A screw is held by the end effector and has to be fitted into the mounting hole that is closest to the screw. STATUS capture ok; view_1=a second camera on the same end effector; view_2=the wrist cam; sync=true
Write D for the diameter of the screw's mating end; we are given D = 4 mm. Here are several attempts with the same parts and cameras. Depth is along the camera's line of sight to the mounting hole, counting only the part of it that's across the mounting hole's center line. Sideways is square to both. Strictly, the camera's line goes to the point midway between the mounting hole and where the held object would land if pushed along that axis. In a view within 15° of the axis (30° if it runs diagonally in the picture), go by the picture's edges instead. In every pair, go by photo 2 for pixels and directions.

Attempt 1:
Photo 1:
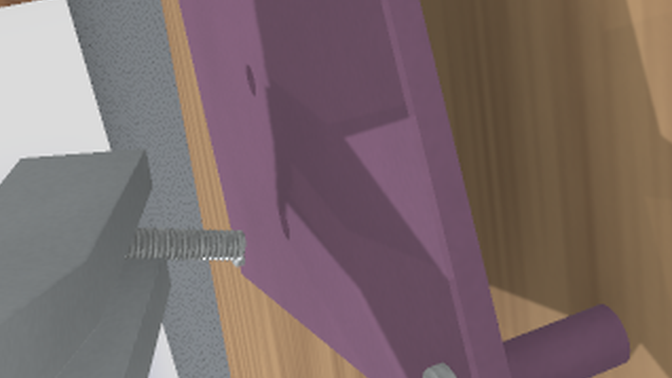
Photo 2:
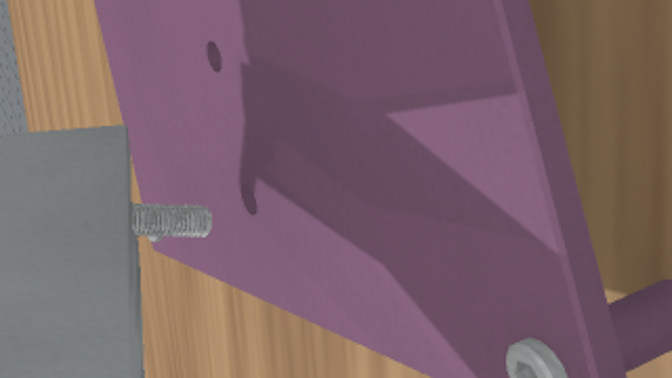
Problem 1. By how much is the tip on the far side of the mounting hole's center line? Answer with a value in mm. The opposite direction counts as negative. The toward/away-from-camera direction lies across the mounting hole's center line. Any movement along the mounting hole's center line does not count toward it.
+3
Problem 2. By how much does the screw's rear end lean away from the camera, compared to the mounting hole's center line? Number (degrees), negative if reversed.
-13.3

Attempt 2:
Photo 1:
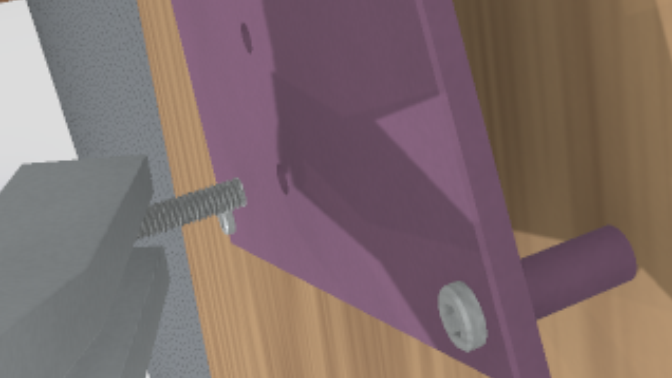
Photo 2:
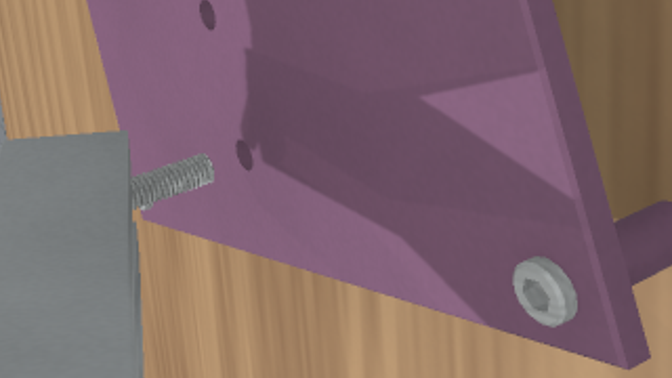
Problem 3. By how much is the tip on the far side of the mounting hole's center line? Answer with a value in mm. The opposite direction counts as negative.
0
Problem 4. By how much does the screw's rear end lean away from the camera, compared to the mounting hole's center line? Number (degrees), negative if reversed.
0.0

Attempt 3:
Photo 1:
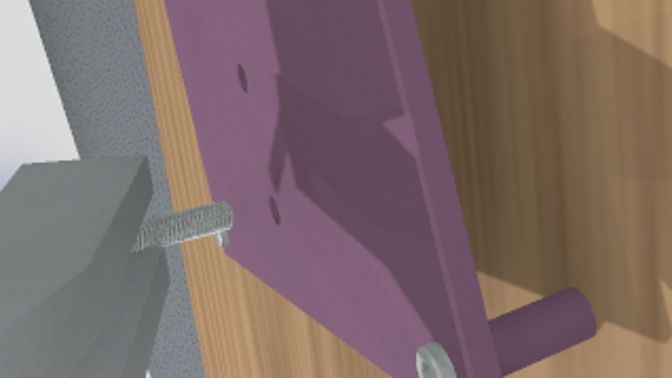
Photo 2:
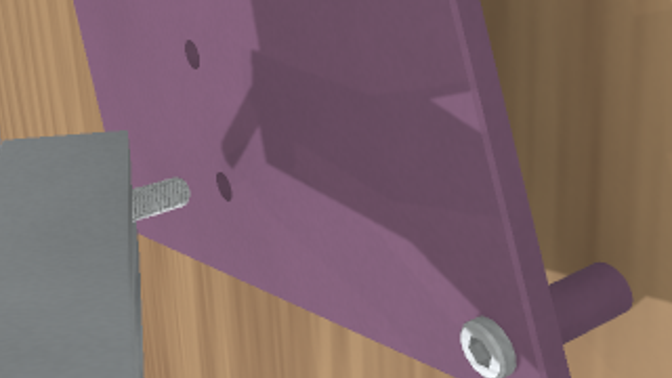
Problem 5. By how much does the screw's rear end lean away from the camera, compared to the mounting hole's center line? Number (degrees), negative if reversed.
-27.9

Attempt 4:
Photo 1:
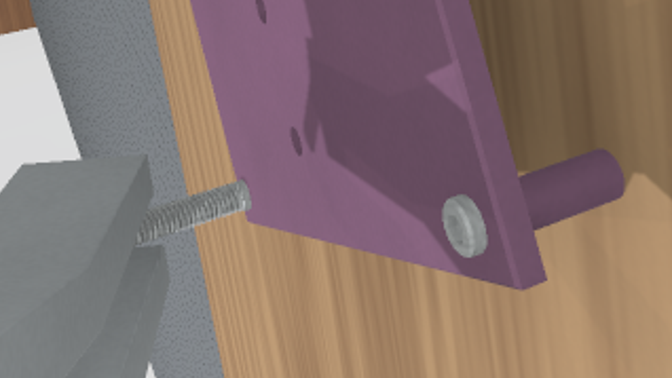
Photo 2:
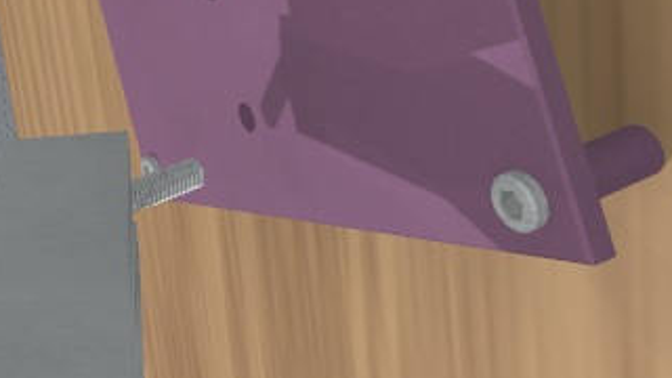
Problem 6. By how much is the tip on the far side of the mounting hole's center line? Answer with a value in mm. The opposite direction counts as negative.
-1
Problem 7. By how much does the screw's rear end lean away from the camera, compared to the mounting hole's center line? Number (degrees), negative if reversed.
-13.2

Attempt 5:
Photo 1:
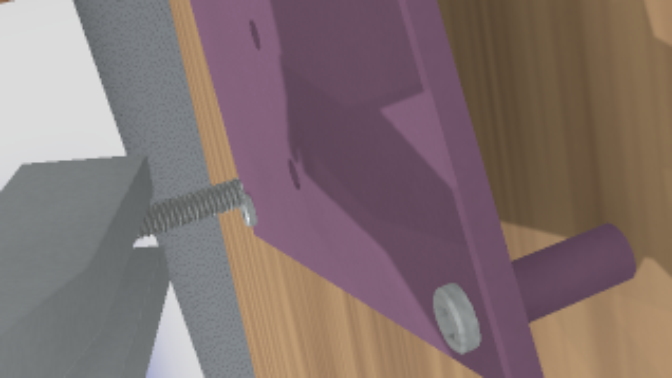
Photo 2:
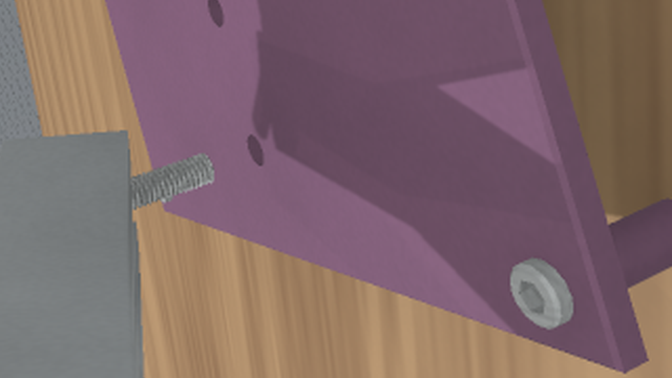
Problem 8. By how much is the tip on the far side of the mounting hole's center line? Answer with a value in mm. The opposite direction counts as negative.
0
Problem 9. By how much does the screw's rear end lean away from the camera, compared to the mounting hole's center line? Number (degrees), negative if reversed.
-3.1
